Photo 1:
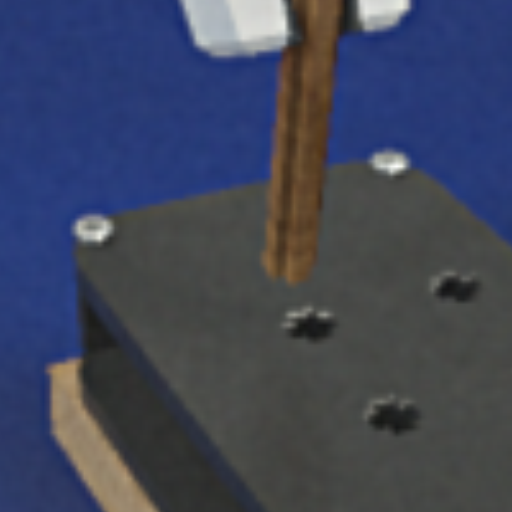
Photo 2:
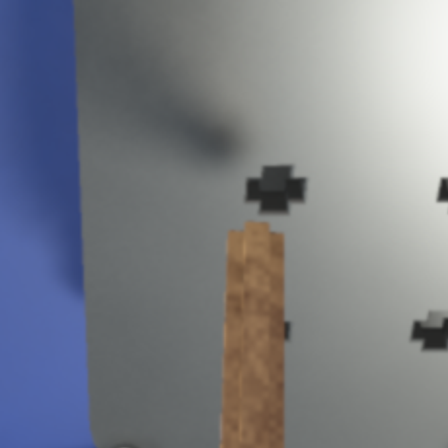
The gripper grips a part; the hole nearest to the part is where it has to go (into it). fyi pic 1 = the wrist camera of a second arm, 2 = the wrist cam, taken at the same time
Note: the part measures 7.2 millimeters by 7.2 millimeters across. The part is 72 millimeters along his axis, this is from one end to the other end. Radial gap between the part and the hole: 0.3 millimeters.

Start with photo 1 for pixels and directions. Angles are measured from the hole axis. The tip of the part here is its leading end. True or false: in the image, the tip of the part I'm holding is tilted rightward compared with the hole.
False

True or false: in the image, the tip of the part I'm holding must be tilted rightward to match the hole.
True

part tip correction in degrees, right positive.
3

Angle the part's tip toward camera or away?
toward

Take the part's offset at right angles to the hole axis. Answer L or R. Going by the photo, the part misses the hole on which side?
L

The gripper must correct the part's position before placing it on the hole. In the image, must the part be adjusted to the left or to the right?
To the right

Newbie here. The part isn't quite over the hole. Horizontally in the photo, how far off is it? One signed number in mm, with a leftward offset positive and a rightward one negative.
+4 mm

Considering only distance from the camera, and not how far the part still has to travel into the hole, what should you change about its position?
Move it farther from the camera
